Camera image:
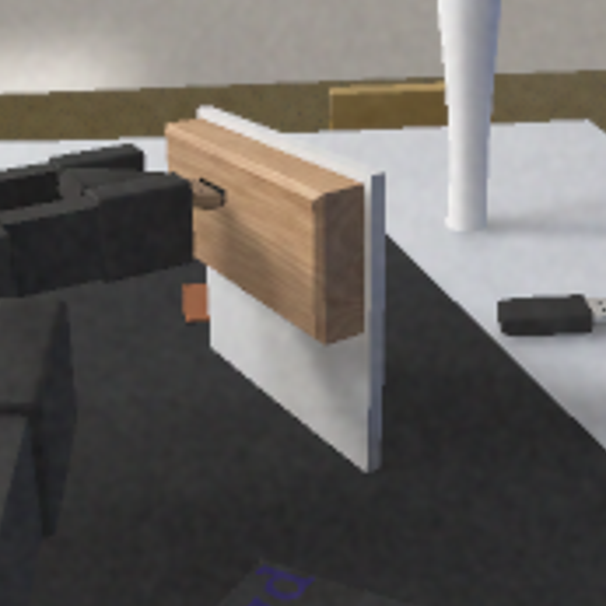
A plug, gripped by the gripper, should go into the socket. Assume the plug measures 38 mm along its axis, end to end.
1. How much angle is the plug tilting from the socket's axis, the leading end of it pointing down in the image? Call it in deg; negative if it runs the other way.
+12
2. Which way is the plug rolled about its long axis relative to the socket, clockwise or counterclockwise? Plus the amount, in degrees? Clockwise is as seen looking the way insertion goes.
Unclear from this view: probably between 29° clockwise and 2° counterclockwise. A closer look or another angle would help.
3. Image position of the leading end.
[208, 195]
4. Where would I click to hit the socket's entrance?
[212, 192]
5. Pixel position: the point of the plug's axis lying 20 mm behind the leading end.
[138, 192]
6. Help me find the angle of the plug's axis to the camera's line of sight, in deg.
60
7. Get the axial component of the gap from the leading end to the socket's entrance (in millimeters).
2
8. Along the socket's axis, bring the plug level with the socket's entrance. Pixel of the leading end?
[214, 194]
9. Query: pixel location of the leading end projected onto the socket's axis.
[206, 193]
